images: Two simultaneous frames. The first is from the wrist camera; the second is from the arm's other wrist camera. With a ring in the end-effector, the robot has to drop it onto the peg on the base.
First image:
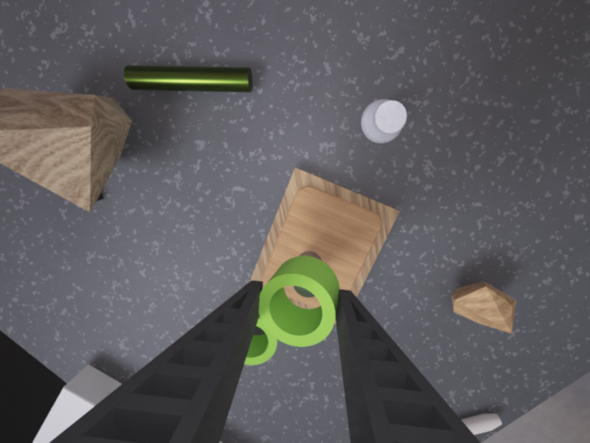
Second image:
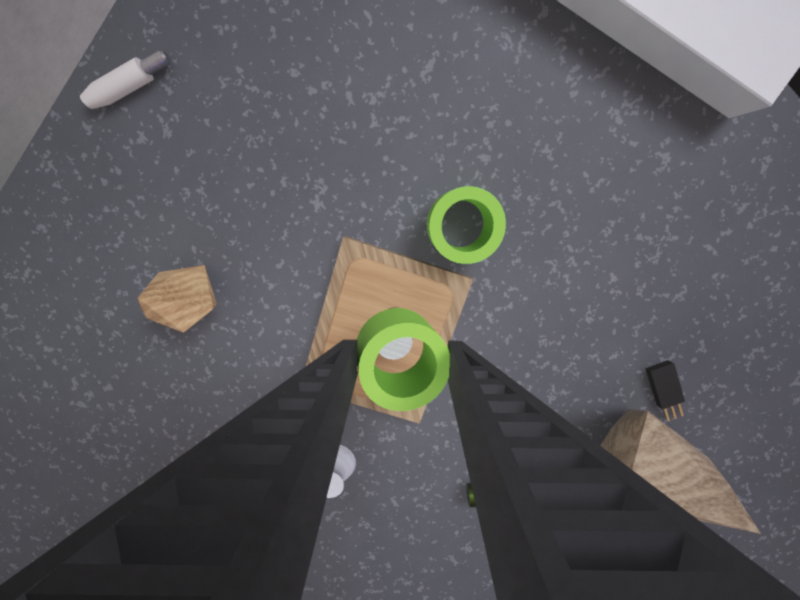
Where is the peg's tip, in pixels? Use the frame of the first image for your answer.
(308, 283)
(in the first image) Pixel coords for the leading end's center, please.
(306, 287)
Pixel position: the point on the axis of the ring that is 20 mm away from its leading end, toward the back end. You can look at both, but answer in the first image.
(295, 310)
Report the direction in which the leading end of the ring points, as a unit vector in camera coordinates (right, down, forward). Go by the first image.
[0.23, -0.20, 0.95]
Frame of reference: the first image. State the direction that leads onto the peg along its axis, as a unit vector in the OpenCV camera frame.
[0.05, -0.21, 0.98]
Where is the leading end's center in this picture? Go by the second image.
(395, 346)
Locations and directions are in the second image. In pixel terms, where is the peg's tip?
(393, 341)
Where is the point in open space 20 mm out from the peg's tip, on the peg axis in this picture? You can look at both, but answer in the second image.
(391, 361)
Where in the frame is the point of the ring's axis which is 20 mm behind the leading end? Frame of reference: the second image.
(405, 367)
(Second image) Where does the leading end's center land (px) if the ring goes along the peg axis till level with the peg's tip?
(396, 342)
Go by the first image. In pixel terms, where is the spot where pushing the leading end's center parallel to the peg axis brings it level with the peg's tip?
(306, 282)
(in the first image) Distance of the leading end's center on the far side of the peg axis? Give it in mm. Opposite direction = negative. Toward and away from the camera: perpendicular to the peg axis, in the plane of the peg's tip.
-0.3
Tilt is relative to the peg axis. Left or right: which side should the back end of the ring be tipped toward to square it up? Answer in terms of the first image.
Right
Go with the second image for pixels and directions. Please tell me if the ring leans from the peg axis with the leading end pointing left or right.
Left
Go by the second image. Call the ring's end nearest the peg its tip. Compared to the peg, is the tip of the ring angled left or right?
Left.
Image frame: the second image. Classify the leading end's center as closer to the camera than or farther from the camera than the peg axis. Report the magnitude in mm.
Farther, 0.2 mm
